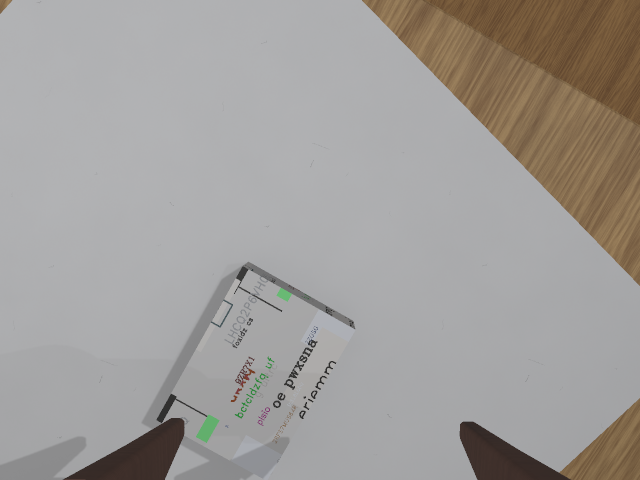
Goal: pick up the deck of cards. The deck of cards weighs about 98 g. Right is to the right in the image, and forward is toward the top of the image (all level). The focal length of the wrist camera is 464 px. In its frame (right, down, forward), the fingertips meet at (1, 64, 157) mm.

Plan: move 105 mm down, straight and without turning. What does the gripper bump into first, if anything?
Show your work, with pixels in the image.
Path of the gripper's tip: (321, 428) to (322, 339)
Height above the table: 106 mm to 1 mm
After 88 mm, a finger hits the deck of cards at (234, 351).
Answer: The deck of cards

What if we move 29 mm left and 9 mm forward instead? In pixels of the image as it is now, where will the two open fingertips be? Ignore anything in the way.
(97, 400) and (373, 403)

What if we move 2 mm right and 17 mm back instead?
(192, 474) and (465, 478)

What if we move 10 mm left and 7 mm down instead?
(162, 418) and (426, 421)

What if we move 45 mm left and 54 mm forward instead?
(46, 269) and (327, 272)

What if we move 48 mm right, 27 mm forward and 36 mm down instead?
(325, 322) and (553, 324)

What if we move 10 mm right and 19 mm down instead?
(226, 402) and (472, 405)

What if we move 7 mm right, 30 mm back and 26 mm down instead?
(223, 469) and (456, 472)

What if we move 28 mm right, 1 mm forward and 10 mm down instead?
(269, 412) and (529, 415)
